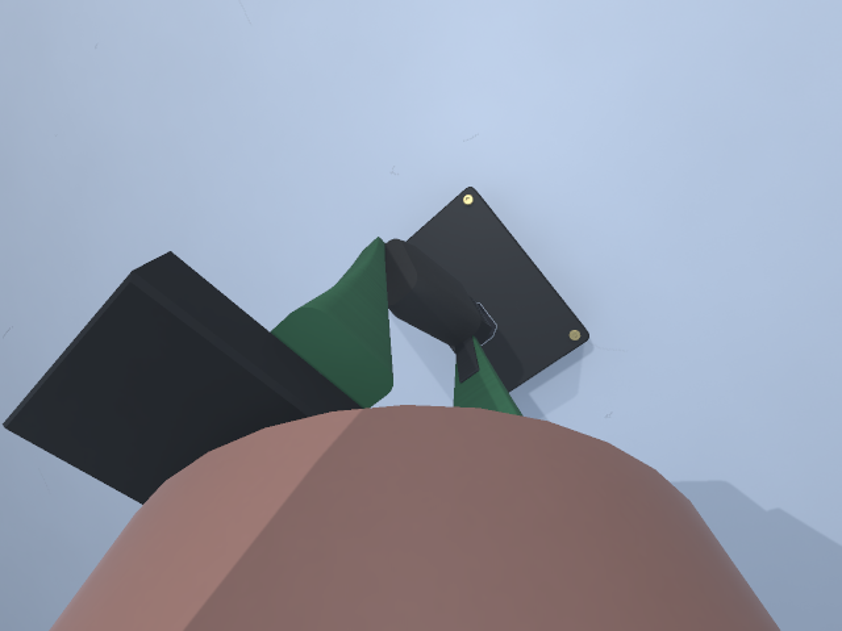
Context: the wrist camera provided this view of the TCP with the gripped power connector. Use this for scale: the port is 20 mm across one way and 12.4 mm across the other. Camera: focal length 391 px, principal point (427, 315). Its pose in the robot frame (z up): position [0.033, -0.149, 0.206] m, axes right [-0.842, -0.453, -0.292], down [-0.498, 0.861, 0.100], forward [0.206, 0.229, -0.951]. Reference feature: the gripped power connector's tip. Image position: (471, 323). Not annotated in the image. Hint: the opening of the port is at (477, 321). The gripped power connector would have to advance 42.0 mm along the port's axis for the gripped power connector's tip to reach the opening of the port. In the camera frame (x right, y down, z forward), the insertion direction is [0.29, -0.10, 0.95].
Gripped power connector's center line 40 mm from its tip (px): (408, 282)
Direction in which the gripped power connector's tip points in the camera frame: [0.56, 0.33, 0.76]
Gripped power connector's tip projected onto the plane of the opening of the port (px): (487, 313)
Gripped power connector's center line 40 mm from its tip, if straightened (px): (445, 341)

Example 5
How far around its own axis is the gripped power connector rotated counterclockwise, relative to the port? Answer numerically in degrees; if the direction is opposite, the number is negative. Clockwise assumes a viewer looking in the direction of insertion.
0.0

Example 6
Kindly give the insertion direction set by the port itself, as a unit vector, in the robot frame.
[0.00, 0.00, -1.00]

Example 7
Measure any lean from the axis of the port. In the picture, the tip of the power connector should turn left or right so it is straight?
left

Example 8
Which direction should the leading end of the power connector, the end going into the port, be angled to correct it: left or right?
left

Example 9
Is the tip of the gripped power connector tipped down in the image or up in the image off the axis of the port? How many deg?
Down, 24.2°

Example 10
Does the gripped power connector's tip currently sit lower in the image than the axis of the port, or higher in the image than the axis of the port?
Higher

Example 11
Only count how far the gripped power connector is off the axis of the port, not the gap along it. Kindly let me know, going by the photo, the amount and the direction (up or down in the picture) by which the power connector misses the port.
Up, 4 mm

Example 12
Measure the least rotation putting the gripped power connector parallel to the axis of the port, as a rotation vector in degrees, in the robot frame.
[-12, -29, 0]

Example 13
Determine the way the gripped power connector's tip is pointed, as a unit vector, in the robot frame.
[-0.48, 0.21, -0.85]

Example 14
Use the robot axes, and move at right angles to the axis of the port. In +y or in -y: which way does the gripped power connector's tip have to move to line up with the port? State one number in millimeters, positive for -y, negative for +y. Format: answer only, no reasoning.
-6
